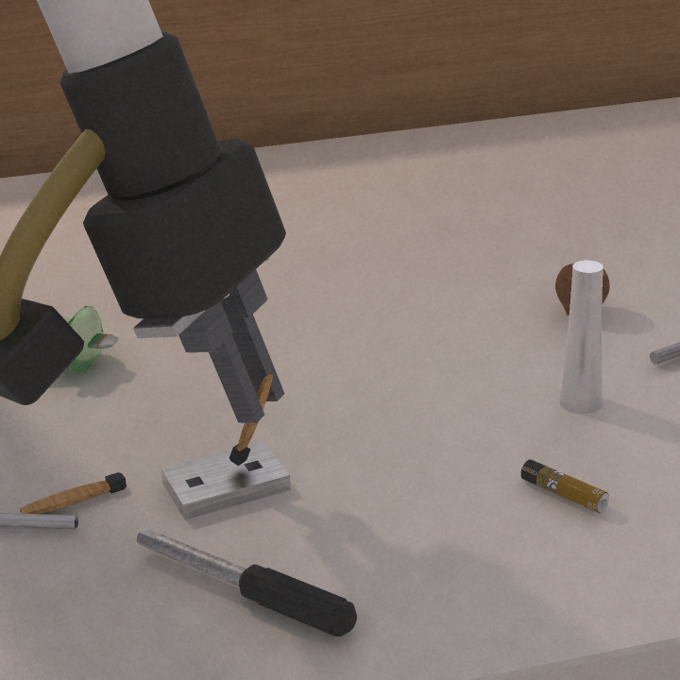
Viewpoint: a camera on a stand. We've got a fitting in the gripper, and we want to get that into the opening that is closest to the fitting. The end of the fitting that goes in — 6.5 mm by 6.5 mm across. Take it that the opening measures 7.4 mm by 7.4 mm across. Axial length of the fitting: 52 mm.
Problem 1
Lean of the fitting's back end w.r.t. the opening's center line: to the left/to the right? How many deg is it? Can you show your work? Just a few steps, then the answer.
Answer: Bottom at (237, 461)
50 mm back along its center line: (267, 380)
If it were straight, that would be at (228, 372)
The difference has a component of 37.8 px to the right
At about 2.13 px/mm, that's 37.8 / 2.13 = 17.7 mm
Its back end leans asin(17.7 / 50) = 21° that way, so its bottom points to the left
Final answer: Right, 21 degrees
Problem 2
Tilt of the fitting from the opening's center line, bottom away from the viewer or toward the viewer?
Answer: Away
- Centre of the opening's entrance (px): (253, 465)
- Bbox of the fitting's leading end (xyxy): [230, 457, 243, 466]
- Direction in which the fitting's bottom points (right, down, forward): [-0.32, 0.81, 0.49]
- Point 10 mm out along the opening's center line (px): (251, 448)
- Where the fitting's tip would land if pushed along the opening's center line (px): (237, 467)
